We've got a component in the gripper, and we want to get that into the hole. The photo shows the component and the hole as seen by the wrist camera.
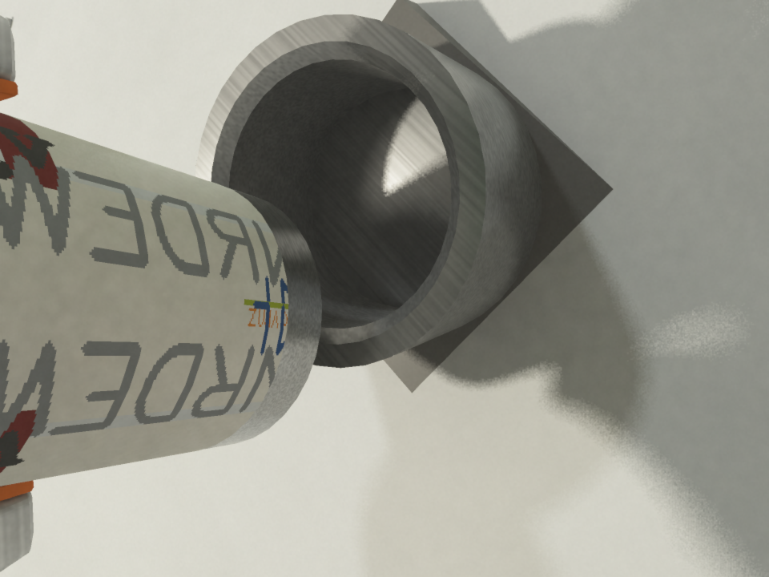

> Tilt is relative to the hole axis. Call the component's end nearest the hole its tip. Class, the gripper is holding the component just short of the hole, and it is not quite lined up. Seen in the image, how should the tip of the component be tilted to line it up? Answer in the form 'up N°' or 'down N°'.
up 11.6°
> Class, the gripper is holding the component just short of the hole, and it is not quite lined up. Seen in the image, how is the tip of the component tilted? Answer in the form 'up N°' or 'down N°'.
down 11.6°
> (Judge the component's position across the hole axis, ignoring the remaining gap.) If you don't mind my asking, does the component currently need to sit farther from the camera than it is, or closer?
closer
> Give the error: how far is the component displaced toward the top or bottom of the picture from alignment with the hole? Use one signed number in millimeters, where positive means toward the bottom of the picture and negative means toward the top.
+16.3 mm
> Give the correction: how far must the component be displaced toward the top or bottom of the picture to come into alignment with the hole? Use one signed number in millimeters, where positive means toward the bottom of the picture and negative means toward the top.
-16.3 mm
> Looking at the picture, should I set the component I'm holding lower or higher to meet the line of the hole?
higher
